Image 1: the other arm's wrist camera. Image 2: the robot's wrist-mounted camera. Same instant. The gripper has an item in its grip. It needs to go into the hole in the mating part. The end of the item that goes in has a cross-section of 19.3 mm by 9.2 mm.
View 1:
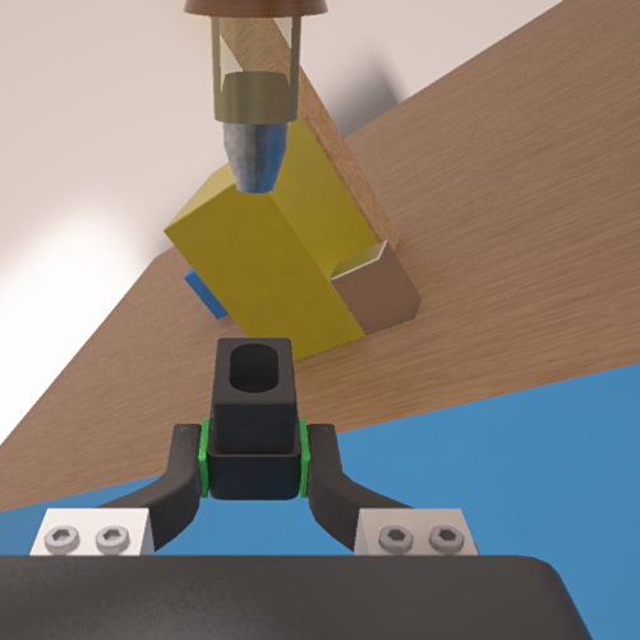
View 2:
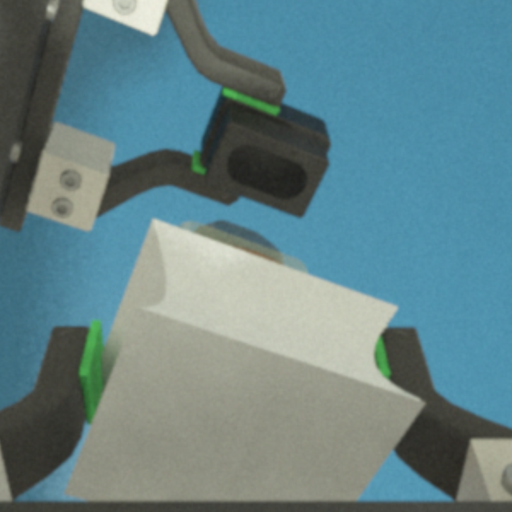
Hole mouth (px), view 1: (254, 366)
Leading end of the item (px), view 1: (255, 182)
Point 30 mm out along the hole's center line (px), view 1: (254, 217)
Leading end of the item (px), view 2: (236, 238)
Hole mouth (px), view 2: (267, 172)
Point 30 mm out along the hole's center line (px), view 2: (272, 232)
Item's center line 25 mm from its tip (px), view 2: (236, 305)
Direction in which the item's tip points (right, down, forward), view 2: [0.00, -0.61, 0.79]
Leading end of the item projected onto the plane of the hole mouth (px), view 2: (234, 161)
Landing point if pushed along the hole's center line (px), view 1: (255, 388)
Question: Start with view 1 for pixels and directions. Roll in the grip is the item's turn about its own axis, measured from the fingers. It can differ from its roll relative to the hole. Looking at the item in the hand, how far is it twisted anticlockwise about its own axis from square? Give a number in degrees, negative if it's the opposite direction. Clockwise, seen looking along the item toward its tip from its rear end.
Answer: -22
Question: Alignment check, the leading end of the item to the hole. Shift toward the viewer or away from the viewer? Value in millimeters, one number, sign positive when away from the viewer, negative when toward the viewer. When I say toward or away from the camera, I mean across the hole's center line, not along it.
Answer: 8.3
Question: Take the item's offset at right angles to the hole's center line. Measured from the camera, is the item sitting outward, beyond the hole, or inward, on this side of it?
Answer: Inward
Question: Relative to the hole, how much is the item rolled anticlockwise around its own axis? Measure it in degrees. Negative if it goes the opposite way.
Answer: 0
